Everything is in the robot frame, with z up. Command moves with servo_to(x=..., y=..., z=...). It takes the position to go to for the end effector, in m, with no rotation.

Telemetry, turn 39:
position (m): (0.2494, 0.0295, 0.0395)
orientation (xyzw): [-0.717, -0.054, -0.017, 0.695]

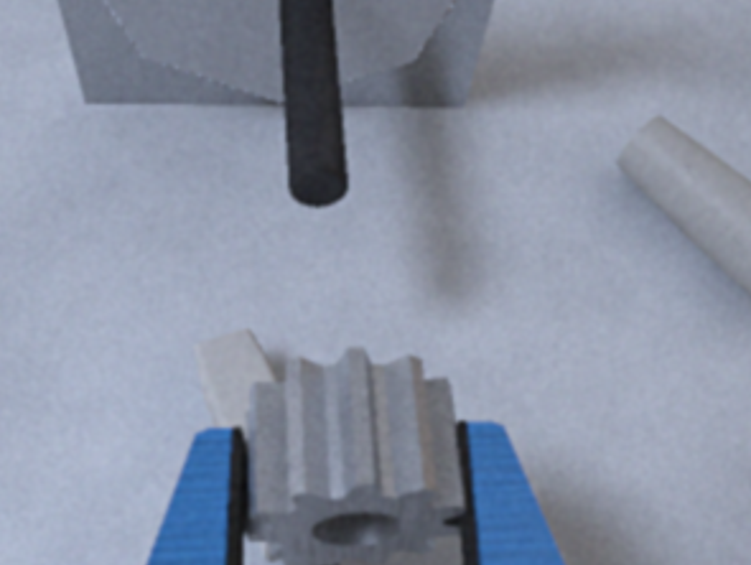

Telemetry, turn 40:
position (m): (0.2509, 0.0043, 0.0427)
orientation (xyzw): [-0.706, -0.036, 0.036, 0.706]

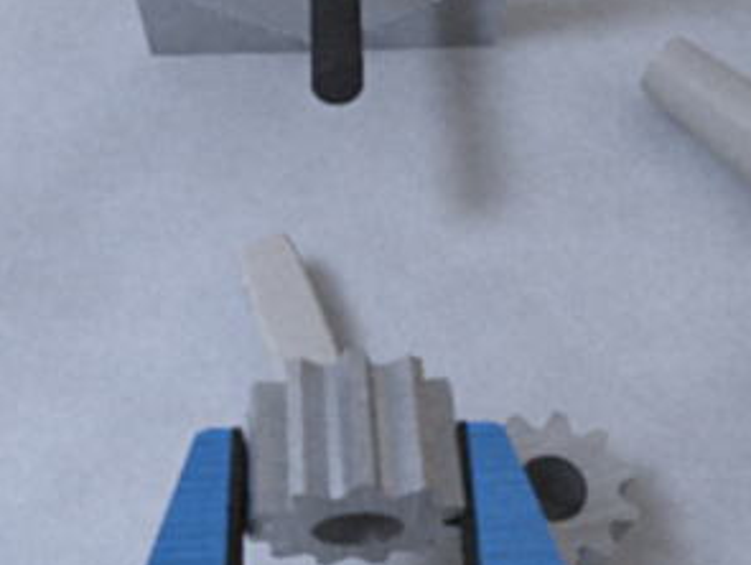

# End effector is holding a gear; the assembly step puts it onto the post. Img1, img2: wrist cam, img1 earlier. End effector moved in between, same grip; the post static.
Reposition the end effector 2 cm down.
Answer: servo_to(x=0.2509, y=0.0043, z=0.0227)

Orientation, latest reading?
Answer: [-0.706, -0.036, 0.036, 0.706]

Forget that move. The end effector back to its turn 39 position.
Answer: servo_to(x=0.2494, y=0.0295, z=0.0395)
